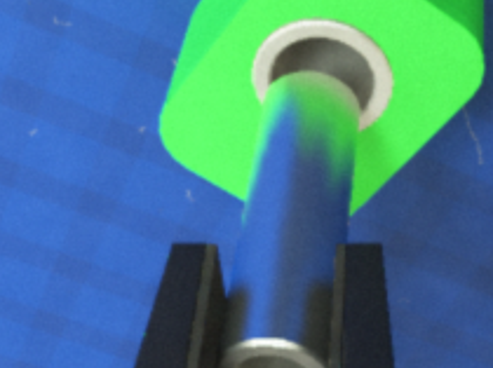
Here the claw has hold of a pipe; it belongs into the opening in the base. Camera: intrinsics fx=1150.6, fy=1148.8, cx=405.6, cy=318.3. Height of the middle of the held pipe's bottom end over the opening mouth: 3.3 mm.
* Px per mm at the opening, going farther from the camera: 5.7
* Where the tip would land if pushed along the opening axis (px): (313, 96)
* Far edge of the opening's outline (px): (315, 124)
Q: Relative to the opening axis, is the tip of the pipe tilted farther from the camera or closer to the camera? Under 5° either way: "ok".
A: ok
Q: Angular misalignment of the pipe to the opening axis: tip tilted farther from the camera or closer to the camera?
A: Closer
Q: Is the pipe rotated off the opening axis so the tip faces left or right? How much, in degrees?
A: Left, 1°
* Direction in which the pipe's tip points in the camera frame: [0.04, -0.77, 0.63]
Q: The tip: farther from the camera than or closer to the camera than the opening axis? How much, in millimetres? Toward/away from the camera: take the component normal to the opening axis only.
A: Farther, 2.6 mm
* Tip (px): (311, 110)
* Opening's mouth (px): (322, 83)
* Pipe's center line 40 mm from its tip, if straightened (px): (278, 308)
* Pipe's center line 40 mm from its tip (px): (281, 323)
